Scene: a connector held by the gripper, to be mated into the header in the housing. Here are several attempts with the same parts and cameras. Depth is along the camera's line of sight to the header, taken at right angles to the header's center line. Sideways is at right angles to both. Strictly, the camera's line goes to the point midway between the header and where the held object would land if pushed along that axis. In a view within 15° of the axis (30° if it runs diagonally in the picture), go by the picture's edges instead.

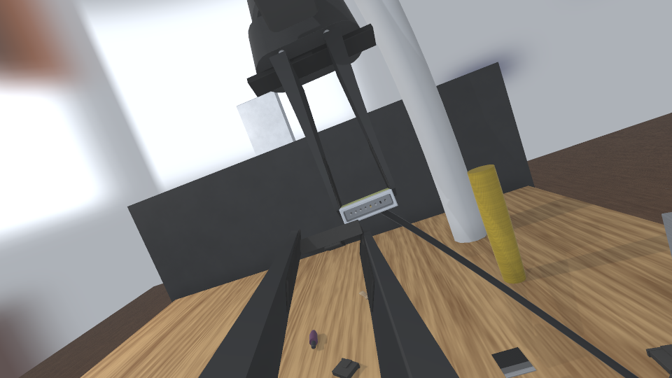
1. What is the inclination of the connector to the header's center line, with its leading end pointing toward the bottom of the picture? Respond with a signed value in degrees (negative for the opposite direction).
15
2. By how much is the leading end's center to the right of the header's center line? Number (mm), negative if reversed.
-13.1
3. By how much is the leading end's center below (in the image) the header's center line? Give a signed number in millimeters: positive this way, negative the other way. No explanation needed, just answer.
13.5
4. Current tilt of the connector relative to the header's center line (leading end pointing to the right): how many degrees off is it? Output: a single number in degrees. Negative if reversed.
6
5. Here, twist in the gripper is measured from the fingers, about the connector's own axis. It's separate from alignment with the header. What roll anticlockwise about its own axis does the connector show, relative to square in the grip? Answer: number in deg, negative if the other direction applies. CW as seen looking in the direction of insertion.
18
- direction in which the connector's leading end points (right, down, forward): [0.17, 0.22, 0.96]

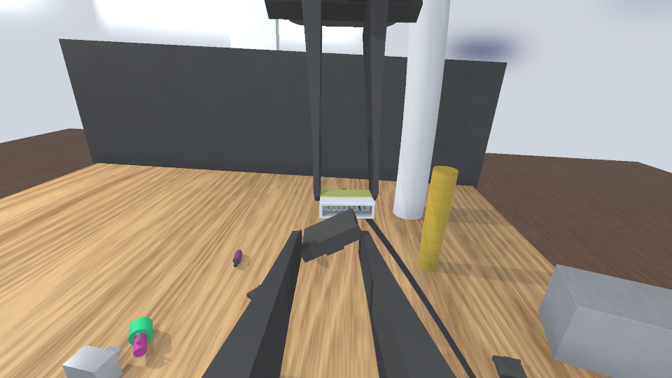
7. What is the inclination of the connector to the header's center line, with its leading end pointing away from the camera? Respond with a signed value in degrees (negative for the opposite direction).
-2
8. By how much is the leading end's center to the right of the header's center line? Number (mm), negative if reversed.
-8.1
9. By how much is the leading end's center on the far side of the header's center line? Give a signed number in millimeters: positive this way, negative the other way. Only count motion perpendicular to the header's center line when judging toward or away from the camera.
1.0
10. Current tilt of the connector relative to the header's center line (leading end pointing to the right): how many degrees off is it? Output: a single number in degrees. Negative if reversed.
-1
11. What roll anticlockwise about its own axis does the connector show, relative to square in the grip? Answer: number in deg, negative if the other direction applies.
25
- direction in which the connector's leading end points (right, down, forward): [-0.05, -0.31, 0.95]

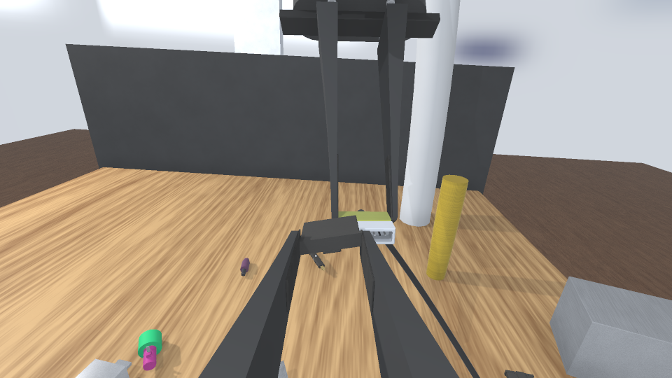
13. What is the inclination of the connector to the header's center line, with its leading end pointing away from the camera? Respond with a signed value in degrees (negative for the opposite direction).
0
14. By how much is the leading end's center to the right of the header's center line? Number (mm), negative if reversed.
-15.3
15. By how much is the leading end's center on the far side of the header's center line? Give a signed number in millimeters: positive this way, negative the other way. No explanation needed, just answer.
-10.4
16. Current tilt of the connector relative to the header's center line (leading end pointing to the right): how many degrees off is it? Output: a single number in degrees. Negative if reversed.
0
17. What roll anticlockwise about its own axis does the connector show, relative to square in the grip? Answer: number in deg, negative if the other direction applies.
9
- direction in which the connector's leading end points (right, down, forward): [-0.03, -0.28, 0.96]

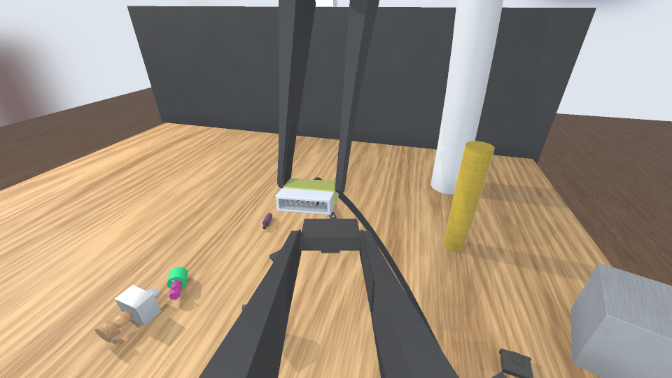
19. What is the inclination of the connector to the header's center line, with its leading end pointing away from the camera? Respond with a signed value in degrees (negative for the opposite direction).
12
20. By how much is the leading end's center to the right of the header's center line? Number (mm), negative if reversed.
14.9
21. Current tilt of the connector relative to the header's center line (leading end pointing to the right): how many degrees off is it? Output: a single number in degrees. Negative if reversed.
-7
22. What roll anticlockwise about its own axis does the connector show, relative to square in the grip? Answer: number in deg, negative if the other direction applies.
0
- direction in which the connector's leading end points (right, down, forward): [-0.03, -0.28, 0.96]

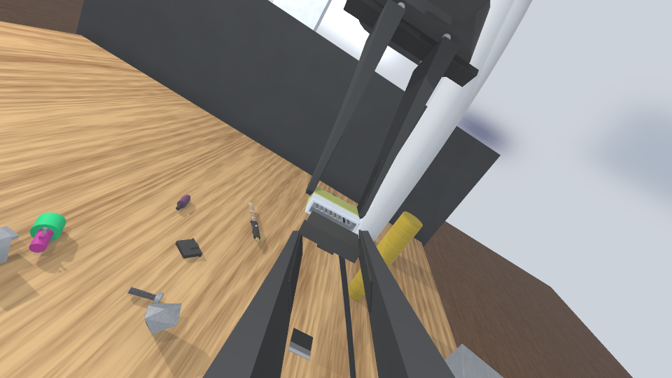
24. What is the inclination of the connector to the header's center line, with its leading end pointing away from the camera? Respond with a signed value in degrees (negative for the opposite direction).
7
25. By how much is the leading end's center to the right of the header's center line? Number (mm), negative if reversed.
0.0
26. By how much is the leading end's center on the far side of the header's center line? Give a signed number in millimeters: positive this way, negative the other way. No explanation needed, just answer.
0.0
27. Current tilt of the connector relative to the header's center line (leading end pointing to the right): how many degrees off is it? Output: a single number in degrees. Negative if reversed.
4
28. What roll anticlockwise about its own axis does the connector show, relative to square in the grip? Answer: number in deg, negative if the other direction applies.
-28
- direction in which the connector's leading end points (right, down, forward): [0.05, -0.16, 0.99]

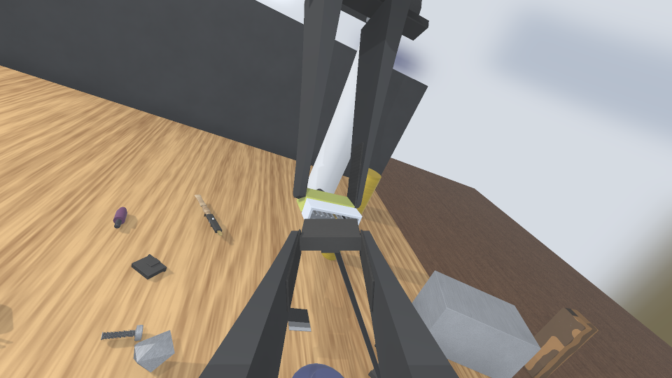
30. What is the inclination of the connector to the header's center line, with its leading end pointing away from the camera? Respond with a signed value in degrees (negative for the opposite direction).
15
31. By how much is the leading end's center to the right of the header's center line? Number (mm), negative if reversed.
-2.5
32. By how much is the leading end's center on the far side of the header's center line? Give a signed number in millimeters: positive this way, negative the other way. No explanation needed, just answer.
-2.0
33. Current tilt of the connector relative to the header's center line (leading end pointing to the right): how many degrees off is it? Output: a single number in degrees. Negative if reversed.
11
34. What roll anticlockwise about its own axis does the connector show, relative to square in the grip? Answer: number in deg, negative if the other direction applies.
0
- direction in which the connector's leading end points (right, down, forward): [-0.03, -0.28, 0.96]
